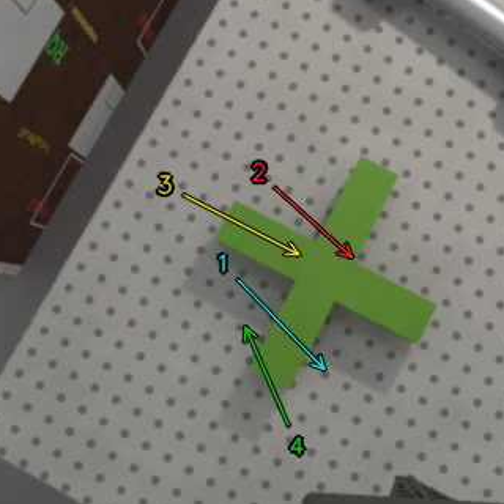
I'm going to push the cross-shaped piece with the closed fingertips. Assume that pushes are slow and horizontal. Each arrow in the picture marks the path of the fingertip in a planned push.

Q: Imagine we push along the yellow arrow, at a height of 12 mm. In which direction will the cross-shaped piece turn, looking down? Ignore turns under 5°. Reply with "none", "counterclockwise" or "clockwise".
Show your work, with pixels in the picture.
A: The push goes from (183, 195) to (298, 254).
In the picture, it goes mostly right.
The center of mass is at (324, 272).
The push's line passes through the center of mass.
Pushing right, through the center of mass, slides it with almost no turn.
Answer: none
